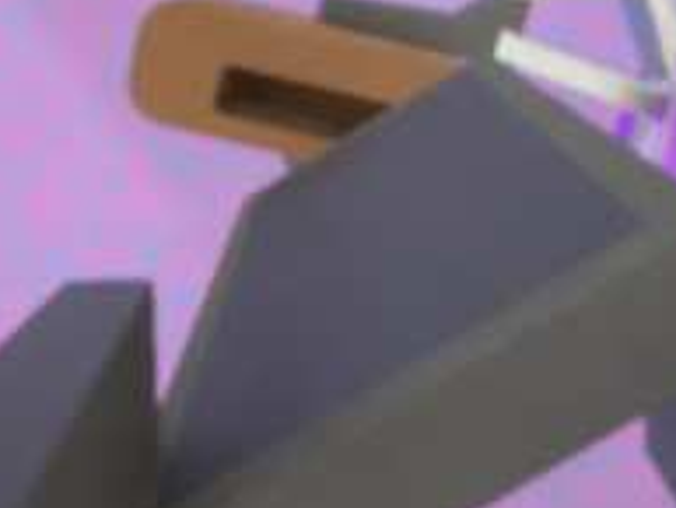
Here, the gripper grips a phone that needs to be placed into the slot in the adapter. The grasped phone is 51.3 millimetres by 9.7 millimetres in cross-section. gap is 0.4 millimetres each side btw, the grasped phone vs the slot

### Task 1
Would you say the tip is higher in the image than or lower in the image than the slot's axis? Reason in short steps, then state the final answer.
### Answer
Tip at [377, 148], slot at [341, 118]
Gap along the axis ≈ 29.8 mm
Pushed straight in, it lands at [373, 125]
Its miss has a component of 7.3 px down in the image
Scale that way ≈ 4.88 px/mm
Offset = 7.3 / 4.88 = 1.5 mm
Final answer: Lower

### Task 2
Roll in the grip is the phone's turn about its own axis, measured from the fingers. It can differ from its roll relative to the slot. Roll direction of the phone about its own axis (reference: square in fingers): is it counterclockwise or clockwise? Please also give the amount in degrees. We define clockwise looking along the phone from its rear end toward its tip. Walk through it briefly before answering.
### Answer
Across its tip, its midline runs from [254, 223] to [501, 73]
Square in the fingers, that would run from [231, 149] to [521, 147]
So it's rolled about 31° counterclockwise
Final answer: 31 deg counterclockwise

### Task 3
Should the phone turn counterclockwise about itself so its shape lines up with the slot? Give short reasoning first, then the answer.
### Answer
Across its tip, its midline runs from [254, 223] to [501, 73]
Matched to the slot, that would run from [235, 114] to [516, 182]
So it's rolled about 46° counterclockwise
Final answer: No
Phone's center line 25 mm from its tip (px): [382, 176]
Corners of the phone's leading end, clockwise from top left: [239, 201], [487, 49], [515, 96], [268, 246]
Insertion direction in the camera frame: [-0.03, -0.15, 0.99]
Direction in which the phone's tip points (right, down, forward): [-0.04, -0.16, 0.99]
